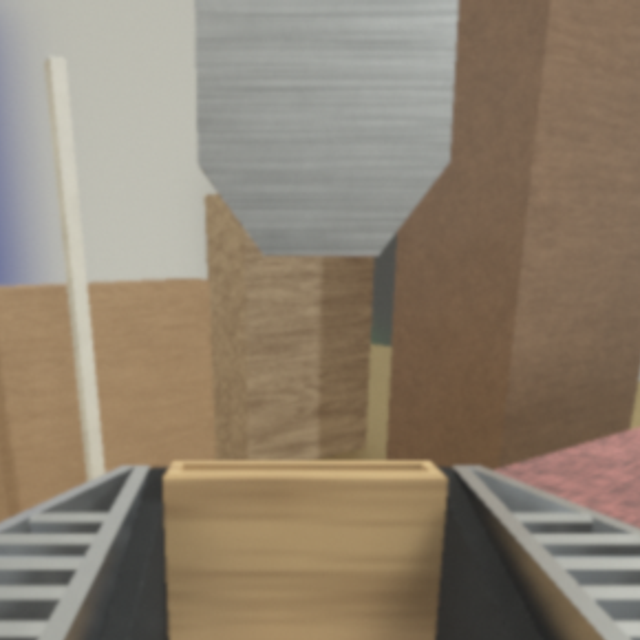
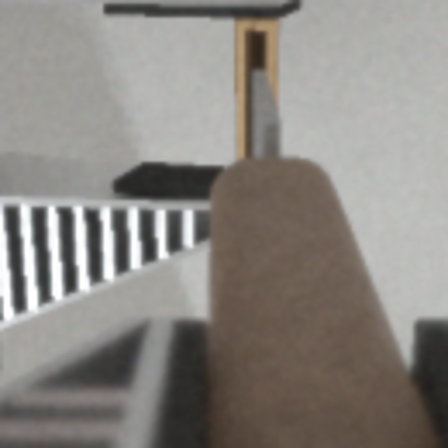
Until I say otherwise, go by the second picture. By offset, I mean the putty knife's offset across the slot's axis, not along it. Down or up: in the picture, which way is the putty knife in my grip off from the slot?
down

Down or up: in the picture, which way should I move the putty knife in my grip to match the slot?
up

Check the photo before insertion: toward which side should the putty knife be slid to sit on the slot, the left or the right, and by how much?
The left, 1 mm

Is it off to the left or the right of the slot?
right

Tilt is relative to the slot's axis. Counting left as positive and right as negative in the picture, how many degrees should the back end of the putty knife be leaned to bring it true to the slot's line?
4°

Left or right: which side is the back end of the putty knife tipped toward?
Right

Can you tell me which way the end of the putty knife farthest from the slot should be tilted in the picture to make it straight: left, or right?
Left
